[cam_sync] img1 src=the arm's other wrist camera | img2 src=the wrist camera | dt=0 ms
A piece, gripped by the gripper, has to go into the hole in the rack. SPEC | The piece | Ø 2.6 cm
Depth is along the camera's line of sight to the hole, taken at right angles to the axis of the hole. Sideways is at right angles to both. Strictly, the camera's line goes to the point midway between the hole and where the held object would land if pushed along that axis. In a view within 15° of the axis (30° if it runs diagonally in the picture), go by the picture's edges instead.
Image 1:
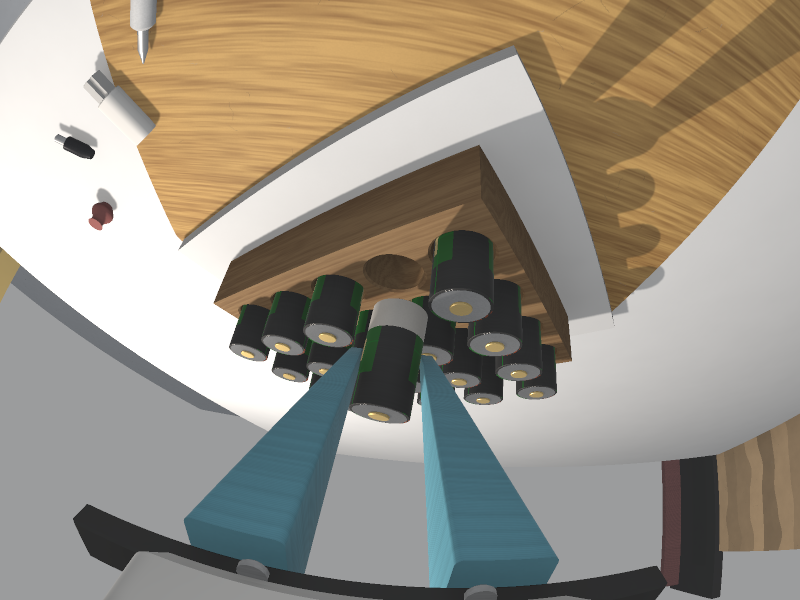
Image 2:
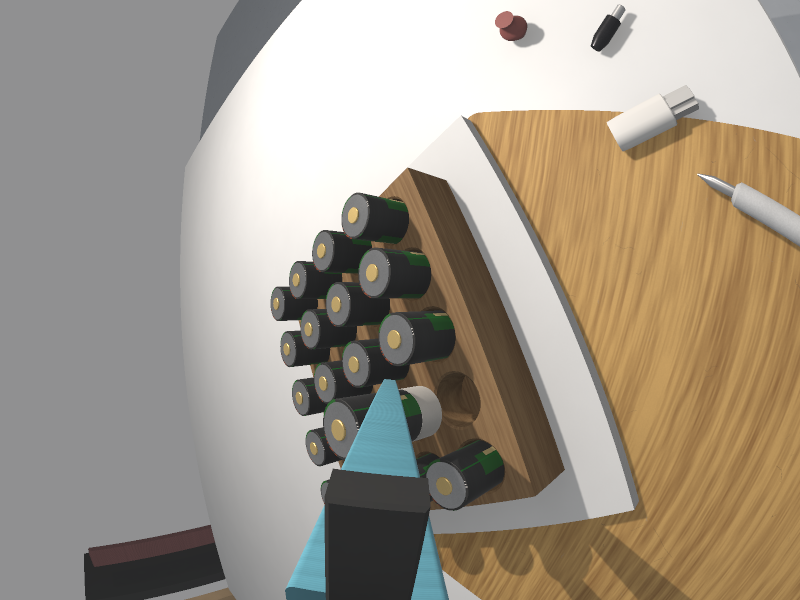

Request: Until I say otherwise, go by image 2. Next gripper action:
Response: Swing the piece's back end 2.1 degrees down in the image and 2.4 degrees away from the camera, pivoting on its tip. Move the piece 9.5 mm towards the camera. Then guide it straight in.
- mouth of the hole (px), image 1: [394, 274]
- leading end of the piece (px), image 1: [400, 313]
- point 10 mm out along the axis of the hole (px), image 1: [391, 292]
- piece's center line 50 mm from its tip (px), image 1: [379, 414]
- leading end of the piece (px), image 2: [422, 411]
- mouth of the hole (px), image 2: [456, 400]
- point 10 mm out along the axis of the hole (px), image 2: [443, 404]
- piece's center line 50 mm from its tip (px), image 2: [339, 429]
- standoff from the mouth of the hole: 16.1 mm
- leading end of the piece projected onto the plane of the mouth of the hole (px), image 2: [443, 404]
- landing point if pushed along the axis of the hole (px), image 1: [404, 285]
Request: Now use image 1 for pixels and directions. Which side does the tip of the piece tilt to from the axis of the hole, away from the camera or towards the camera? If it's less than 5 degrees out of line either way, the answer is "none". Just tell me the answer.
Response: none
